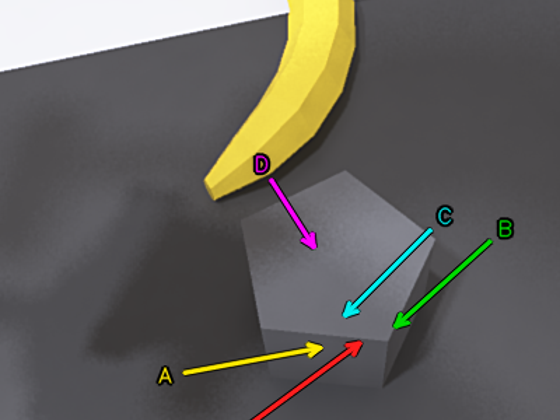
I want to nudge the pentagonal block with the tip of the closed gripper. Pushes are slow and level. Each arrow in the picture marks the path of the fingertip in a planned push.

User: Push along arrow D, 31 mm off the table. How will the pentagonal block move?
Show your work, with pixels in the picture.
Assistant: The push goes from [271, 180] to [313, 246].
In the picture, it goes mostly down.
The center of mass is at [334, 287]. Projected to the push's height, it's at [334, 275].
The push's line passes through the center of mass.
Pushing down, through the center of mass, slides it with almost no turn.
Answer: It slides along with almost no turn.
